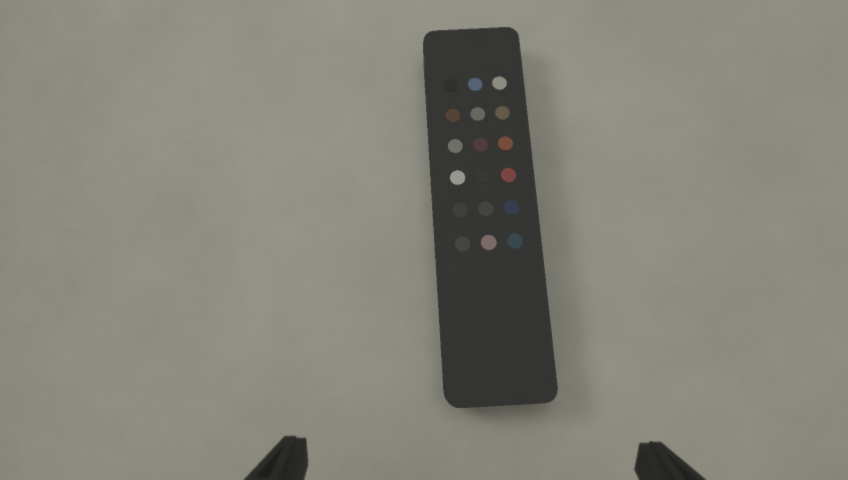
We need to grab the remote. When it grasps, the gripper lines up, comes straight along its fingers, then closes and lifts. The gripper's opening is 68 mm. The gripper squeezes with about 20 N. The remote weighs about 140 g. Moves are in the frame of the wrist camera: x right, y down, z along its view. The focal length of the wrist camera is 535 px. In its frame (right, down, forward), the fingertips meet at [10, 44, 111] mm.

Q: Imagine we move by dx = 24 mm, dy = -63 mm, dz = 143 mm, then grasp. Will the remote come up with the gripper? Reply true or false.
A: true

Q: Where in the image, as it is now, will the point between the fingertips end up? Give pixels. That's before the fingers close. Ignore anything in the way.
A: [496, 200]
